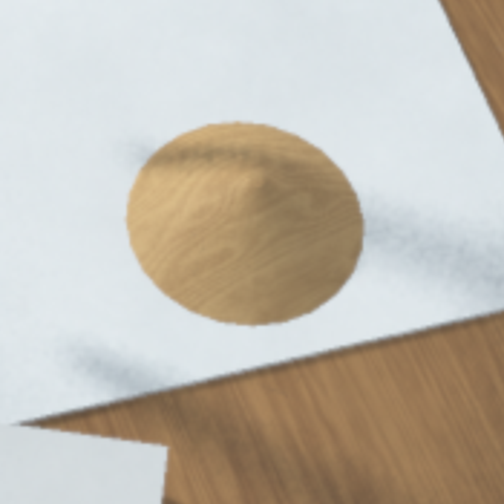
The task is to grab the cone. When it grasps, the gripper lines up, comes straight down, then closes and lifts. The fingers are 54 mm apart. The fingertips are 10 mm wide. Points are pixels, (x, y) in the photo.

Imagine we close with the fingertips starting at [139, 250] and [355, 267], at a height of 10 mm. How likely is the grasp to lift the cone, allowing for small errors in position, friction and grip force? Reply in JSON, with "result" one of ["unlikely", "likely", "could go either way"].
{"result": "unlikely"}
